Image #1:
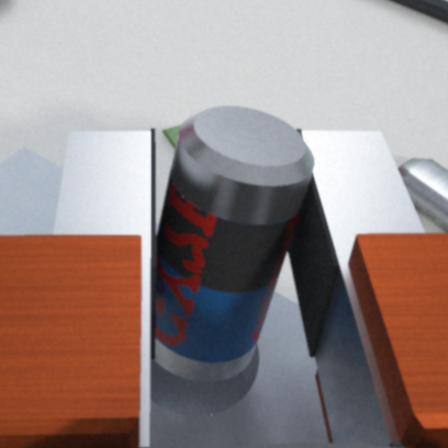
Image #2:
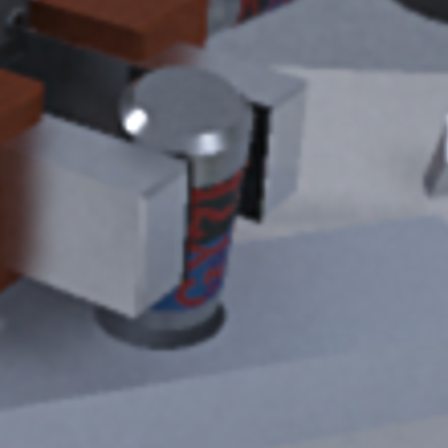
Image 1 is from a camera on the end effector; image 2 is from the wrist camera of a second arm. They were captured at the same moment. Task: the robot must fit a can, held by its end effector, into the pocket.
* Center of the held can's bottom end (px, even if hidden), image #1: (194, 339)
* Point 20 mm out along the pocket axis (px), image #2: (164, 216)
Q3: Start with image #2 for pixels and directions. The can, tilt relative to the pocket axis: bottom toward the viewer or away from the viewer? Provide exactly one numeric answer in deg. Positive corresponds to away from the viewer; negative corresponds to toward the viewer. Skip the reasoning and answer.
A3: 13
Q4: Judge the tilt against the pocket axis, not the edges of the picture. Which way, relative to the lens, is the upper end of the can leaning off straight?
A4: Toward the lens
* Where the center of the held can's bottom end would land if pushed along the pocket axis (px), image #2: (160, 312)
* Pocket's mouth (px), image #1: (194, 351)
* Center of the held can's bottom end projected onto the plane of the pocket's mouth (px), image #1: (193, 351)
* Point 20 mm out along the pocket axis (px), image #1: (199, 284)
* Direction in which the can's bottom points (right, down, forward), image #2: [-0.08, 0.66, 0.74]
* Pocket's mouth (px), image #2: (159, 312)
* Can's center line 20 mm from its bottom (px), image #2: (172, 212)
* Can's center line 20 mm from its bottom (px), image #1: (217, 255)
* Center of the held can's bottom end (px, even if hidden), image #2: (160, 294)
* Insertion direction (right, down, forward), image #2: [-0.03, 0.82, 0.58]
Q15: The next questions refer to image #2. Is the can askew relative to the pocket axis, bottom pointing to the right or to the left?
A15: Left
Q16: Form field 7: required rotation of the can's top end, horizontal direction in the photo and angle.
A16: Left, 4°
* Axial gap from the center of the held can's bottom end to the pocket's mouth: 4 mm
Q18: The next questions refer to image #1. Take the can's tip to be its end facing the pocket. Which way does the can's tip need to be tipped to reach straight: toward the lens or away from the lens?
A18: Away from the lens, by 11°.
